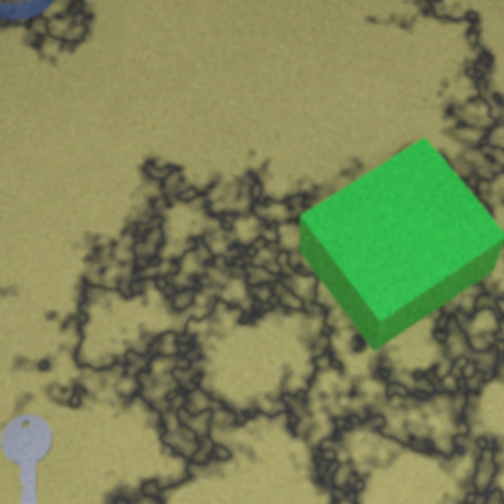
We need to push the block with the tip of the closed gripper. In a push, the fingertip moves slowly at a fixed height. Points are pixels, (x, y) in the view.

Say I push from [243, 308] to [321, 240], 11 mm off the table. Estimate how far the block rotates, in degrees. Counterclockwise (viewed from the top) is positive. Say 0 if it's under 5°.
-15
